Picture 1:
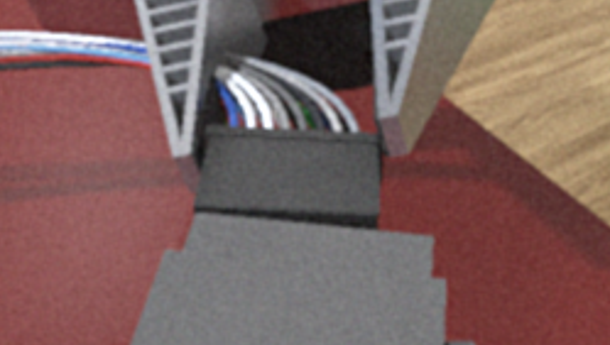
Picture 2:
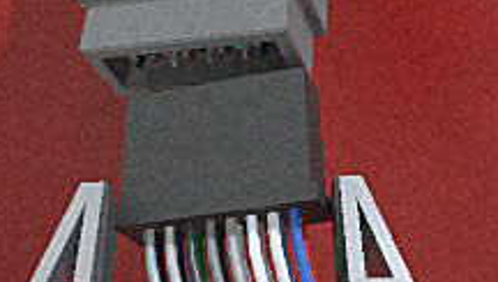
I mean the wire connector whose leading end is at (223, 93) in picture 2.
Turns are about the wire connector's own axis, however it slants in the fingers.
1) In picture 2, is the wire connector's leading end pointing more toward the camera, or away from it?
away
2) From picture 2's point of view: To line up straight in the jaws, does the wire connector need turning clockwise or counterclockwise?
clockwise
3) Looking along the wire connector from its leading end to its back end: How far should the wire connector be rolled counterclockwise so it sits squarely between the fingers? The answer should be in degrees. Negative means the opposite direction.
17
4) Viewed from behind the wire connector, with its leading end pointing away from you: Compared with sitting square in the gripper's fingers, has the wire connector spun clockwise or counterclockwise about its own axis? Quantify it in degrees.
counterclockwise, 17°
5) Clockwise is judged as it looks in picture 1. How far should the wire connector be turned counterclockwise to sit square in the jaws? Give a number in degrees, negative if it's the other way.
17
